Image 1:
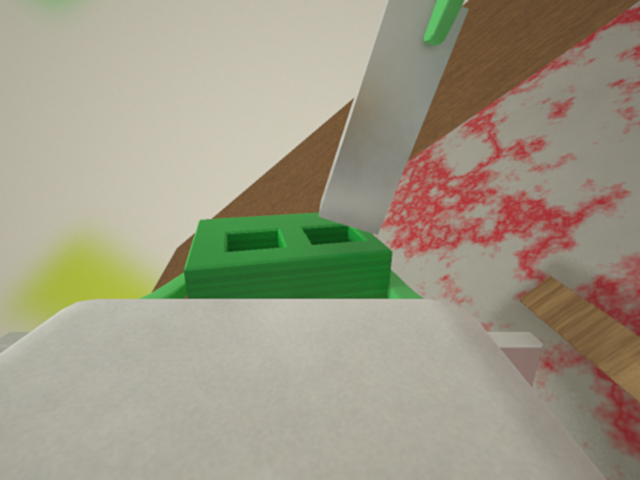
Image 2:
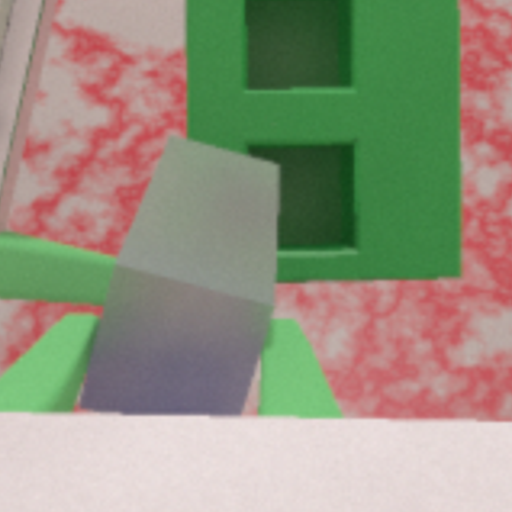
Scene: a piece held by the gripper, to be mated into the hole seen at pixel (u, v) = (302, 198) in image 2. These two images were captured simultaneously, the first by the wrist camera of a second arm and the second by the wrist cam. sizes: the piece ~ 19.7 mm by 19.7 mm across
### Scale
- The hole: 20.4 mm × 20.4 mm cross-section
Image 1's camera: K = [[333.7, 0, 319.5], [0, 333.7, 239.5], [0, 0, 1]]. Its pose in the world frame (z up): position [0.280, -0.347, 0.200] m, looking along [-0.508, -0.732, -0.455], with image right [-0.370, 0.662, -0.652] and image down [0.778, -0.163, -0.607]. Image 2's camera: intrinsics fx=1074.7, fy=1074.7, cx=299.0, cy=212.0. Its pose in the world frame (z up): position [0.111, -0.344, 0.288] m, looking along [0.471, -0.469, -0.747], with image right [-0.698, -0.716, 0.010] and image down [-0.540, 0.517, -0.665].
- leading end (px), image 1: (347, 216)
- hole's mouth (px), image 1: (332, 233)
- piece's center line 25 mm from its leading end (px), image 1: (373, 144)
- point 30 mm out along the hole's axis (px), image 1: (334, 156)
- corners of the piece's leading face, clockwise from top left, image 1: (320, 201), (371, 217), (377, 235), (318, 216)
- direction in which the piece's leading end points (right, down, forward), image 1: [-0.30, 0.89, 0.35]
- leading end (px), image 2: (210, 201)
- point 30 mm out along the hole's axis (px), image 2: (319, 201)
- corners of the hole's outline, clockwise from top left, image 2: (247, 145), (354, 143), (356, 250), (249, 252)
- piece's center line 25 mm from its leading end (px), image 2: (199, 249)
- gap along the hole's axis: 12.0 mm
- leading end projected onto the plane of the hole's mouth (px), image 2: (209, 200)
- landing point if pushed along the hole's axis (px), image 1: (345, 249)

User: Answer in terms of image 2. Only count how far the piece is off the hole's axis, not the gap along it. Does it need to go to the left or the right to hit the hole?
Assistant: right

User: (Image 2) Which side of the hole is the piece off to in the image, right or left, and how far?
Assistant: Left, 17.5 mm

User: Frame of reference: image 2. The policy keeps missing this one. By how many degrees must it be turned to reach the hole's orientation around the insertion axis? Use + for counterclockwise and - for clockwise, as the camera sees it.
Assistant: 16°

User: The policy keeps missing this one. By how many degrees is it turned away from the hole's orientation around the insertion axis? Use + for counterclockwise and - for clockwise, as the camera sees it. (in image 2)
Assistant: -16°

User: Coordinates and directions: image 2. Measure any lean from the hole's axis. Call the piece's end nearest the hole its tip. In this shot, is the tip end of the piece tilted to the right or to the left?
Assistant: It's tilted to the right.

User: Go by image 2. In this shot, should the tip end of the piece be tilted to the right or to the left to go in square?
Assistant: It should be tilted to the left.

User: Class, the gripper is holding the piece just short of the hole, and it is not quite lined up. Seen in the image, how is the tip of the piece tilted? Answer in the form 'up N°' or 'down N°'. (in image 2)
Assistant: up 16°

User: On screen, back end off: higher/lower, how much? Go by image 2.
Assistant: Lower, 16°

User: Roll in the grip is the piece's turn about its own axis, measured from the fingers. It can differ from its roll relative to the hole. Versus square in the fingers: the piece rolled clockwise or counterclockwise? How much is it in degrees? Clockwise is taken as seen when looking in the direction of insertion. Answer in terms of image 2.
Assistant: 15° clockwise
